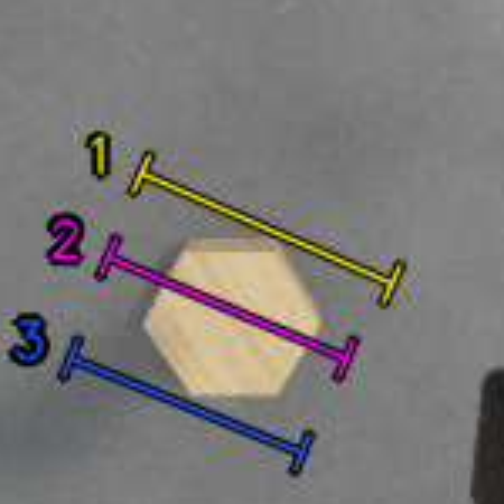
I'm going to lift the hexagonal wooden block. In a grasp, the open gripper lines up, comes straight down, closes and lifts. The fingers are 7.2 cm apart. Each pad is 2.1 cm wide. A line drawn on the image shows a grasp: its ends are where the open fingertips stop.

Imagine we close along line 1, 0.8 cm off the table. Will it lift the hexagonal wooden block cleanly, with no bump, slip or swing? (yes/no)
no
